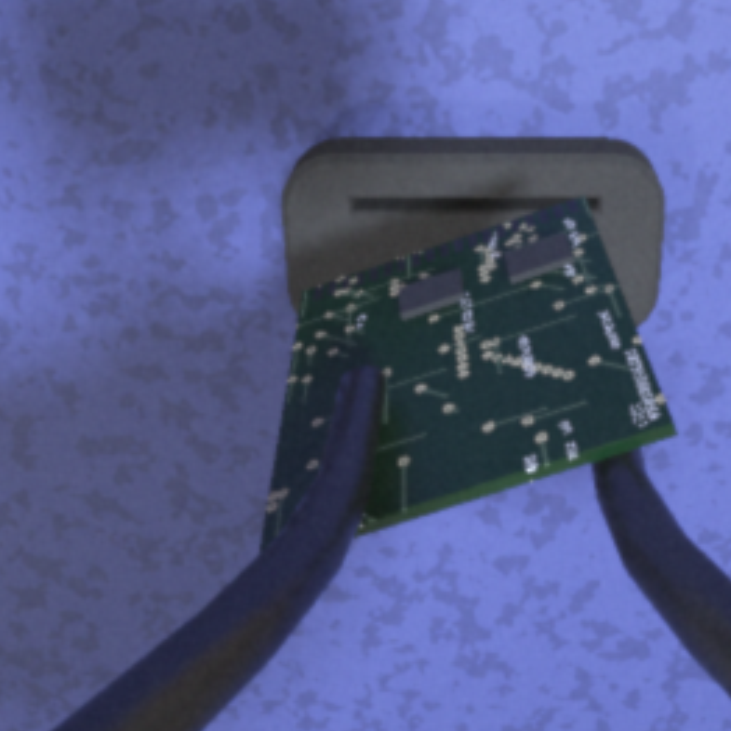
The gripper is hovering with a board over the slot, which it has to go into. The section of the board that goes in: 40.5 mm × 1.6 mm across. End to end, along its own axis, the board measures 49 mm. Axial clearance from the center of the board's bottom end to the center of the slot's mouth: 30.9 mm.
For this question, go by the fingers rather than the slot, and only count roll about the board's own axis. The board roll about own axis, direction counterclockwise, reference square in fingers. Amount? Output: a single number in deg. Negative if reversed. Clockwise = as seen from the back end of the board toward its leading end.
19
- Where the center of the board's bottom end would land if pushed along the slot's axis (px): (450, 169)
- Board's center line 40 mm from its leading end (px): (460, 437)
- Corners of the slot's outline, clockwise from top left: (351, 199), (599, 199), (598, 211), (352, 211)
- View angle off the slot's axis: 22 deg
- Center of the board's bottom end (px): (443, 247)
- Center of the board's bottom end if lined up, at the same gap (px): (473, 290)
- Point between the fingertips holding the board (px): (482, 381)
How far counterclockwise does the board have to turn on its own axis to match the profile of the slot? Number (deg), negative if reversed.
-19
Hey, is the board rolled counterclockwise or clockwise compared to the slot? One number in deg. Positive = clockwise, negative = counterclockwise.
-19
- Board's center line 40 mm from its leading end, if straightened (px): (429, 417)
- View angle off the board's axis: 28 deg
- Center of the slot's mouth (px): (475, 205)
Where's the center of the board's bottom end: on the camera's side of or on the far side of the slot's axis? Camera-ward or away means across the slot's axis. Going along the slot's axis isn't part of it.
Camera's side
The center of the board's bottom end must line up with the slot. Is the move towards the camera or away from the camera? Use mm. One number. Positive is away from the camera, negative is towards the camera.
6.2
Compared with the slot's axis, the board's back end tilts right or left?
Right
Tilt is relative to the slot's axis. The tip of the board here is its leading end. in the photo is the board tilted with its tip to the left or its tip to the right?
left
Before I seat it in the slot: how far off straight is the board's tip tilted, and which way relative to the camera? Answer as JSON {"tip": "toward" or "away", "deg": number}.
{"tip": "toward", "deg": 3}
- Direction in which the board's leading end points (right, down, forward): [-0.08, -0.42, 0.90]
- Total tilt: 6 deg
